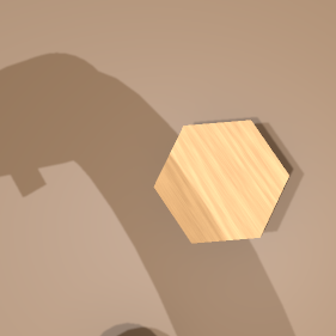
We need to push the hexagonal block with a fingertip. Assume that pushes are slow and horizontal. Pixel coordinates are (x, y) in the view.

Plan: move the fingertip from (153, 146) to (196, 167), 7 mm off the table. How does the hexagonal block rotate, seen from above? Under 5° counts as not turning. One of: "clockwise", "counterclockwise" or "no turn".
no turn
